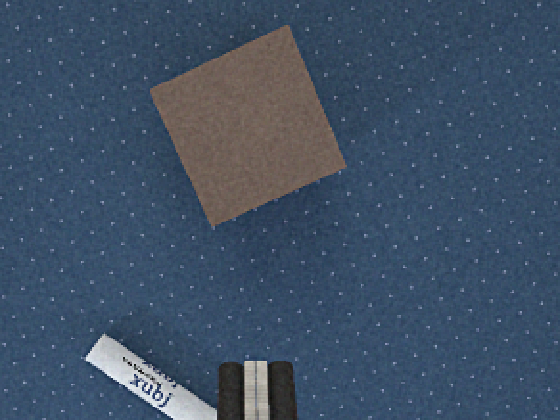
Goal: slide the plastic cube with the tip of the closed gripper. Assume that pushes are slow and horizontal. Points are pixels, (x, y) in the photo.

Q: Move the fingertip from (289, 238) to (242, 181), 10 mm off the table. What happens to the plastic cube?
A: It slides, and turns clockwise by about 20° (seen from above).
